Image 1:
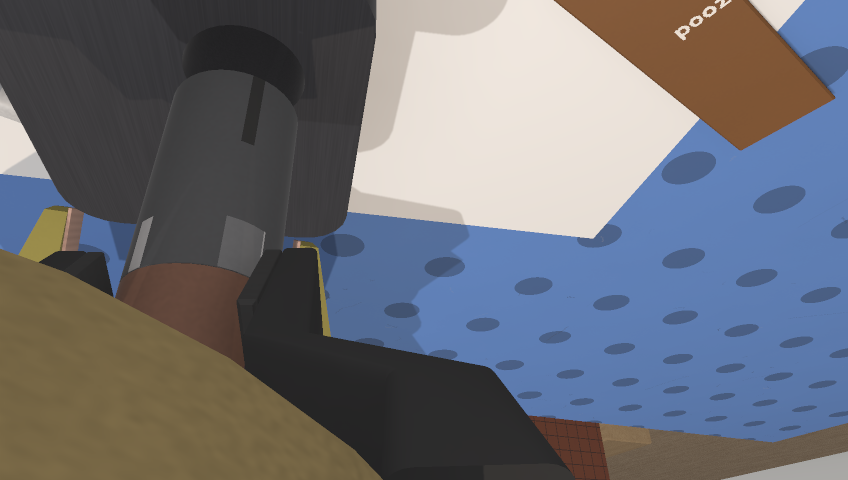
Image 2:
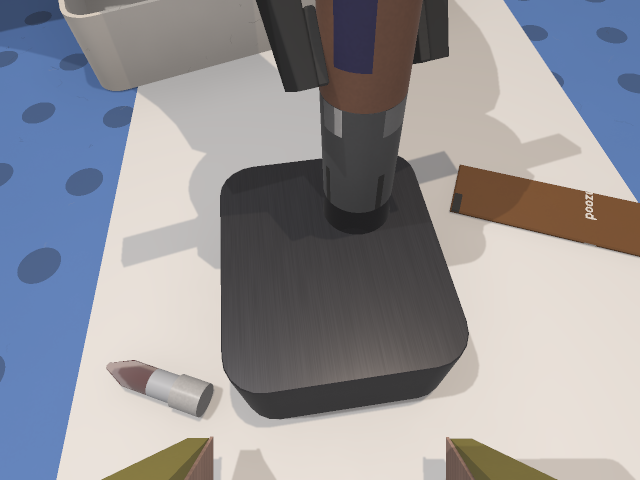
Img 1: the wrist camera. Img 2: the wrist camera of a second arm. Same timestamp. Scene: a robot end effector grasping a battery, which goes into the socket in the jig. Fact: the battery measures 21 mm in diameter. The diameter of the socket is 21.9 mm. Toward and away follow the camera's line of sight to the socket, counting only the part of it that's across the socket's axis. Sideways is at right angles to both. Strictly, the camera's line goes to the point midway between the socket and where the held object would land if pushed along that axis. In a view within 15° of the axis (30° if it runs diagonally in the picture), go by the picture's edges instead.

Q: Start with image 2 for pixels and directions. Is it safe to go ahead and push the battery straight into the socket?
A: Yes. It's lined up and straight, so slide it straight in.
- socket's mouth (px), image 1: (244, 75)
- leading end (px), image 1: (237, 115)
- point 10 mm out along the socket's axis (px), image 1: (237, 114)
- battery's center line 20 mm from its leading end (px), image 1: (218, 207)
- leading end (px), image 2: (357, 186)
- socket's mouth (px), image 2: (356, 206)
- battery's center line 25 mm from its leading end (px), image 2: (361, 122)
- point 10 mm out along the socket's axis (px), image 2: (357, 186)
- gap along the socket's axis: 10.2 mm
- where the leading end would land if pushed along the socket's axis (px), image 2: (356, 206)
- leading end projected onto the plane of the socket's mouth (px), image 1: (245, 75)
